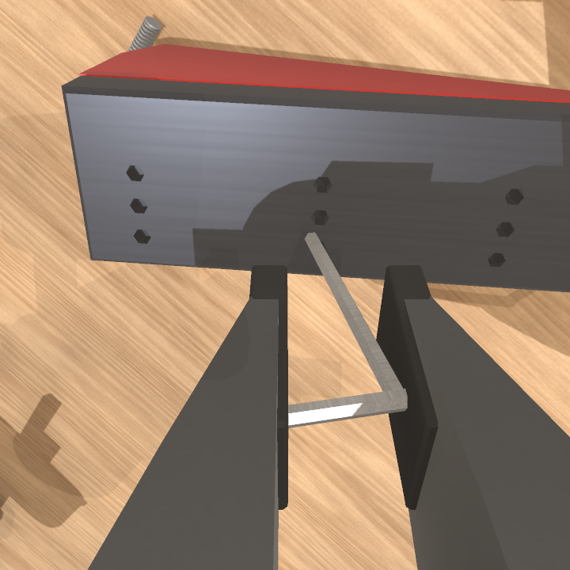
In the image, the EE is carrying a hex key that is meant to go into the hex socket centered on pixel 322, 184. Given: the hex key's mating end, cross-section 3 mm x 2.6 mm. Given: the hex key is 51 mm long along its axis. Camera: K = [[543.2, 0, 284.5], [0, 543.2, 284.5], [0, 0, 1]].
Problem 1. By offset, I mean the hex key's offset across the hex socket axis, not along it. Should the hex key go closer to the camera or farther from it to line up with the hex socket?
Closer
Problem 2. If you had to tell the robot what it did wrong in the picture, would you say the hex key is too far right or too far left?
I'd say it's too far left.
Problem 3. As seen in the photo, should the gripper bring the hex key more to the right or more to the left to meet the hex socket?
It should bring it more to the right.
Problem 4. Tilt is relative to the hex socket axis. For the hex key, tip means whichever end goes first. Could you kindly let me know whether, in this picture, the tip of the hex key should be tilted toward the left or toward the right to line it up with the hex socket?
The tip should be tilted toward the right.
